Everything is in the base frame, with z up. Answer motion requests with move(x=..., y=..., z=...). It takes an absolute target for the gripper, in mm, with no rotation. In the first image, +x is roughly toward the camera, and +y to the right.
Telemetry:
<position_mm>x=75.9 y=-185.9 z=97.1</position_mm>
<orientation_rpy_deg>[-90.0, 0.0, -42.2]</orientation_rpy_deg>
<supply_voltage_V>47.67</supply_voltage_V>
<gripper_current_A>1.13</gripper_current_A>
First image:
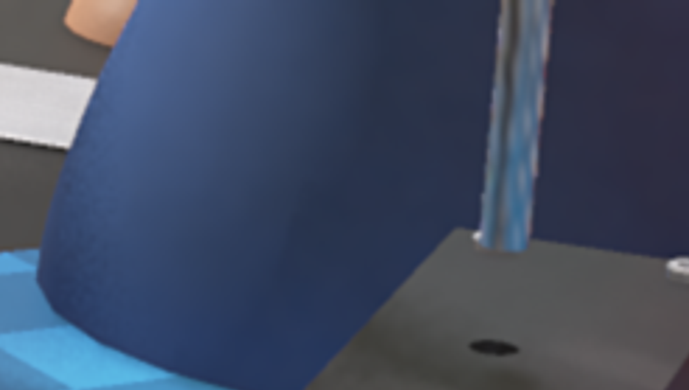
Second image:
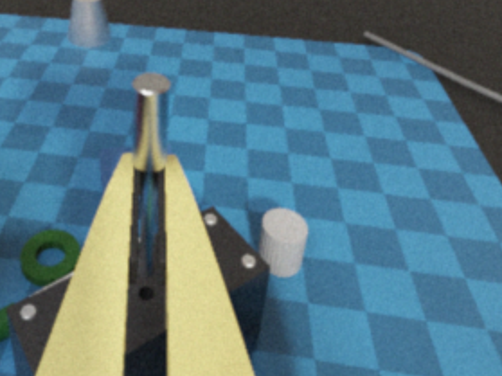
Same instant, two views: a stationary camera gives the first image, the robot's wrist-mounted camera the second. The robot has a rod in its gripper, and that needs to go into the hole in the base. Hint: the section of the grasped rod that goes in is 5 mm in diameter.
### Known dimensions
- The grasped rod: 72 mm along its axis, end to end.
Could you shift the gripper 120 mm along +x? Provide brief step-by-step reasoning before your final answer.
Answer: Now at x=75.9 y=-185.9 z=97.1
Move by x=120.0 y=0.0 z=0.0
x: 75.9 + 120.0 = 195.9
y: -185.9 + 0.0 = -185.9
z: 97.1 + 0.0 = 97.1
So: move(x=195.9, y=-185.9, z=97.1)
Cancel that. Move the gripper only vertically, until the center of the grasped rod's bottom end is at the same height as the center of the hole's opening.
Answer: move(x=75.9, y=-185.9, z=86.2)
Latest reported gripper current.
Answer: 1.13 A
